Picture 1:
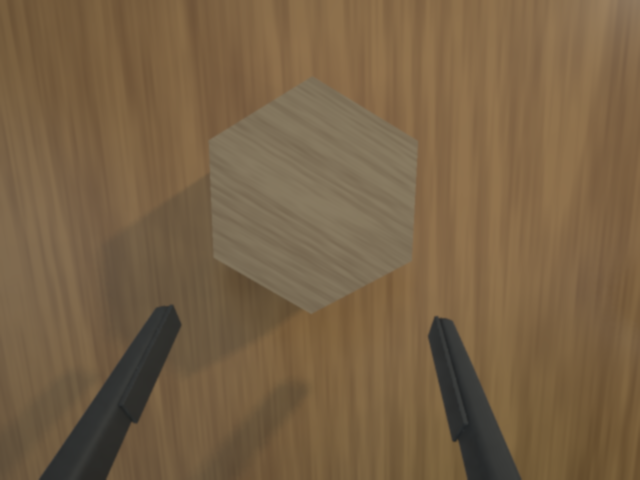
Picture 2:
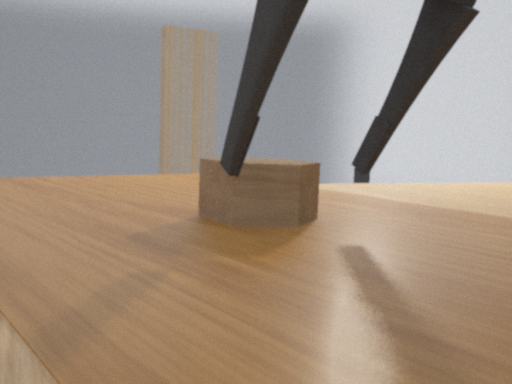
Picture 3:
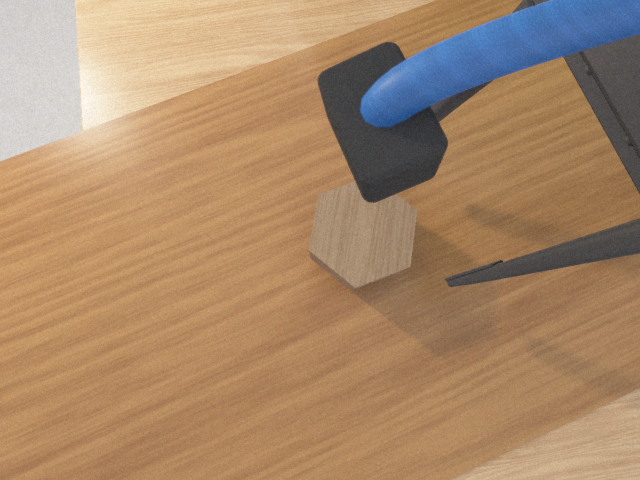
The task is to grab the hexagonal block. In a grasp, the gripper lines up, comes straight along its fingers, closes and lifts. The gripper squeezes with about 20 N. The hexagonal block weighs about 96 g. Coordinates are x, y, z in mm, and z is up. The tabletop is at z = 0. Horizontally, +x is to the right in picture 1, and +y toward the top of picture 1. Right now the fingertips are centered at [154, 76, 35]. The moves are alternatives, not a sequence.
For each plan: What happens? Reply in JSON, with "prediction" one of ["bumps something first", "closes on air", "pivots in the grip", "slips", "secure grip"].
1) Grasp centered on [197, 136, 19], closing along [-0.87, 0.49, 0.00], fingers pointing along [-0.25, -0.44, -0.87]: {"prediction": "bumps something first"}
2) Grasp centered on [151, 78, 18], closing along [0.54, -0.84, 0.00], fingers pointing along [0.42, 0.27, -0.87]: {"prediction": "bumps something first"}
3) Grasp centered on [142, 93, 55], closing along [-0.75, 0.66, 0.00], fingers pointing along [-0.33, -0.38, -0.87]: {"prediction": "closes on air"}
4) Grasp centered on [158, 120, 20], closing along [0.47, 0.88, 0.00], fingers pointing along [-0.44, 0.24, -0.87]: {"prediction": "secure grip"}
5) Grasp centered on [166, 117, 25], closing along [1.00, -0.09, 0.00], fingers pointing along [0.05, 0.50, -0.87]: {"prediction": "secure grip"}
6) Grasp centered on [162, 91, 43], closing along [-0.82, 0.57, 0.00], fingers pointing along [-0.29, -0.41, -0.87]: {"prediction": "closes on air"}
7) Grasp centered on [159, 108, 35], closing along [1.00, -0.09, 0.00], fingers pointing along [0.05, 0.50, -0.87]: {"prediction": "secure grip"}
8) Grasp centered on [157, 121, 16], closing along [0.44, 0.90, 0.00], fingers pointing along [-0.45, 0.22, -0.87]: {"prediction": "secure grip"}
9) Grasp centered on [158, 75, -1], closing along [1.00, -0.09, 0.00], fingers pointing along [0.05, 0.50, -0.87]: {"prediction": "bumps something first"}
